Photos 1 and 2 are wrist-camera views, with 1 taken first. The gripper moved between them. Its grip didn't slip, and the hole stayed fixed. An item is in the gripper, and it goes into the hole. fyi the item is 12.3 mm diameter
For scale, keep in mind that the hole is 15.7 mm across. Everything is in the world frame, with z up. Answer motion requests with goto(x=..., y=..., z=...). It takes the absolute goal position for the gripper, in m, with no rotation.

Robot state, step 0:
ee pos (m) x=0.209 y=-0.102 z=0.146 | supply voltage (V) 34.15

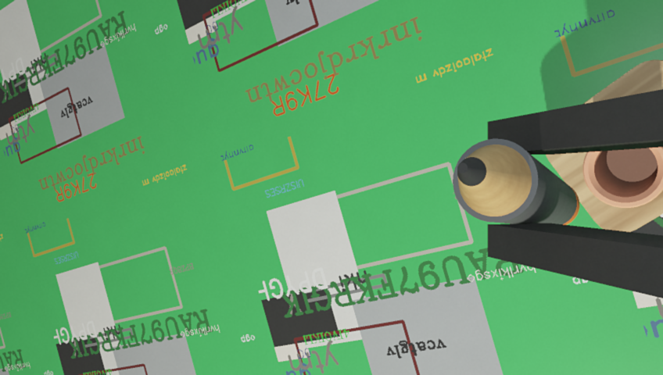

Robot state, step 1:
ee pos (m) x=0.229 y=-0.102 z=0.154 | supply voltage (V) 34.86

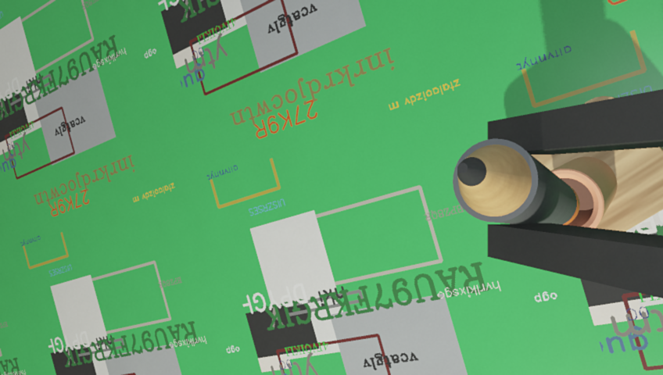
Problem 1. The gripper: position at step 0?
x=0.209 y=-0.102 z=0.146
